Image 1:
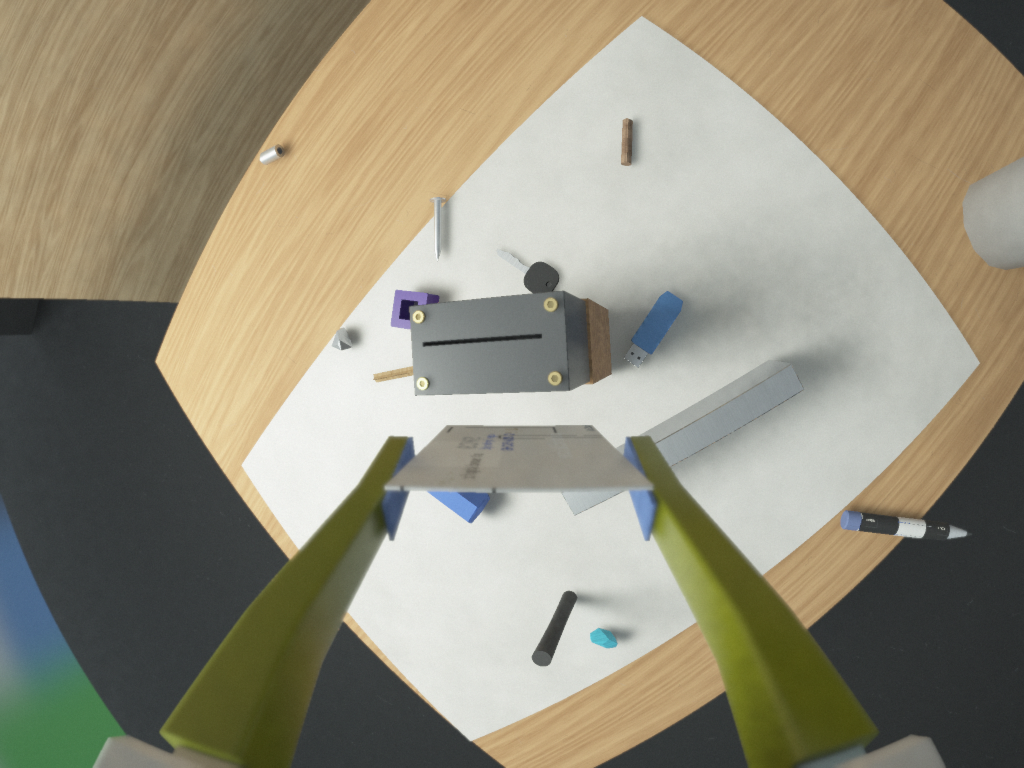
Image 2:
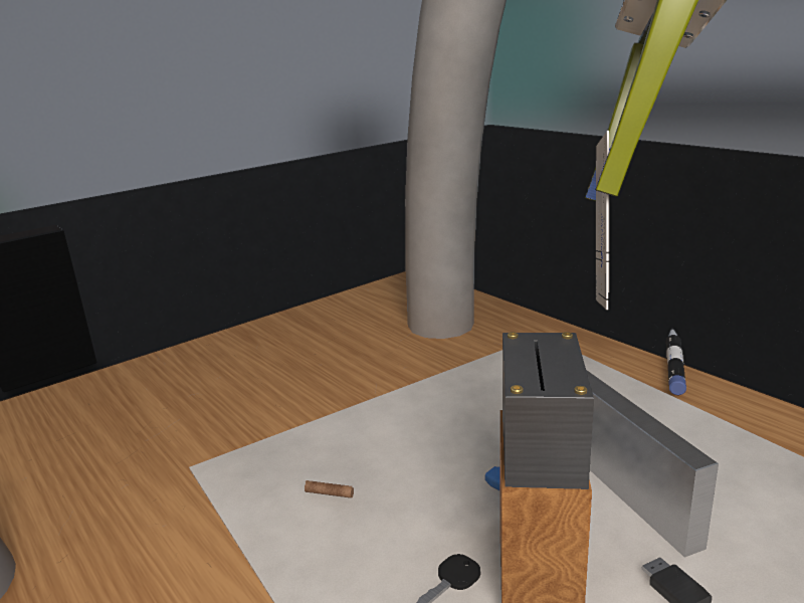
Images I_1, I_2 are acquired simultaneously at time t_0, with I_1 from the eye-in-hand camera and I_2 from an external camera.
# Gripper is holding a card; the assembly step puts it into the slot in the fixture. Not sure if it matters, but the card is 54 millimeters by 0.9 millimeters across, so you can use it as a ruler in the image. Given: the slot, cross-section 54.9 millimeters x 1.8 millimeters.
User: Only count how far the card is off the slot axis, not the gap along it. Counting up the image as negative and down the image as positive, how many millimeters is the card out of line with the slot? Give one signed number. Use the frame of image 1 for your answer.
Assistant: +36.7 mm
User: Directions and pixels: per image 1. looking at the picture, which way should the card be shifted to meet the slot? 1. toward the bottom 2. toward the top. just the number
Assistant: 2
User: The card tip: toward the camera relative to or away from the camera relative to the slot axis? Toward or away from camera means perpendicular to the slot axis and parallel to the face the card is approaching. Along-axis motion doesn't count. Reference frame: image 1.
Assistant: Toward
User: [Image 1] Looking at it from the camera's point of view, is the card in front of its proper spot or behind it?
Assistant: front
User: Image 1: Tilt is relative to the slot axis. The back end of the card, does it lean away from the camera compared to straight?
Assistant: No
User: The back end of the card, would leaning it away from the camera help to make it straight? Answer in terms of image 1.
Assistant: Yes
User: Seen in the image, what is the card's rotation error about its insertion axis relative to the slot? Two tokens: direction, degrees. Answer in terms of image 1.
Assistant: clockwise 3
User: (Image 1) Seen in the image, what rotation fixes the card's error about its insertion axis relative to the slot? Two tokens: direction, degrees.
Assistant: anticlockwise 3
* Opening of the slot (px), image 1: (479, 340)
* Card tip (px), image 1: (519, 426)
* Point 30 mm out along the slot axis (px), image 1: (449, 339)
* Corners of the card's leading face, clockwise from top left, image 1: (450, 424), (588, 424), (588, 427), (450, 427)
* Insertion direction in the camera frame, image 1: [0.30, -0.07, 0.95]
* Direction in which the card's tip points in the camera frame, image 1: [0.00, -0.05, 1.00]
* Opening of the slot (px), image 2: (538, 363)
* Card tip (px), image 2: (601, 304)
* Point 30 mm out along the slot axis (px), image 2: (540, 310)
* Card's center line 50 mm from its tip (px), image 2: (601, 209)
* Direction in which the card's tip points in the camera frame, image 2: [0.02, 1.00, 0.09]
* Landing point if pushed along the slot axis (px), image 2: (599, 344)
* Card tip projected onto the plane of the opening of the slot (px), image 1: (536, 417)
